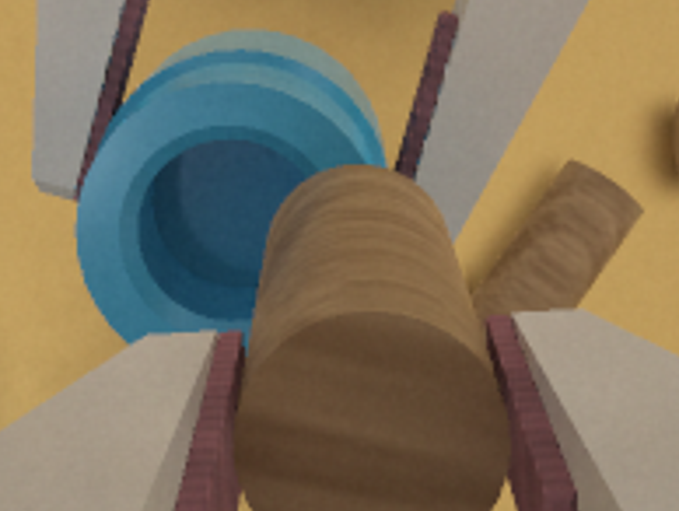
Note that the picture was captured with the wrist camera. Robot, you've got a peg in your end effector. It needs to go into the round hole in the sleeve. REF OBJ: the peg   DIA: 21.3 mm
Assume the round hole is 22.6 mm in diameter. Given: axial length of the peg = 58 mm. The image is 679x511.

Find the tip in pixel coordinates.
[358, 255]
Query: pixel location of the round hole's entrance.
[229, 234]
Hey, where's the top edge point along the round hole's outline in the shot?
[228, 142]
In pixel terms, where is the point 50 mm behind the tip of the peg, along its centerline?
[368, 407]
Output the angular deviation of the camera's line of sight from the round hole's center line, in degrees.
14.3°
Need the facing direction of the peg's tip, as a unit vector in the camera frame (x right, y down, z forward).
[0.02, -0.15, 0.99]
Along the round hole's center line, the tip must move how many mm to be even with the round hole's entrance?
Unclear from nearly end-on: about 0 to 12 mm. A look from the side would settle it.
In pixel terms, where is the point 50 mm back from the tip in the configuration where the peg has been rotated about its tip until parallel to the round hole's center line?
[366, 407]
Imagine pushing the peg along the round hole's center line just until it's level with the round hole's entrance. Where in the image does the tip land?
[357, 240]
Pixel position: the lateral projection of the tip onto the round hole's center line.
[225, 249]
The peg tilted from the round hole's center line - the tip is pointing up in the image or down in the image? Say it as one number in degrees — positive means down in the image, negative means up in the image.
0.0
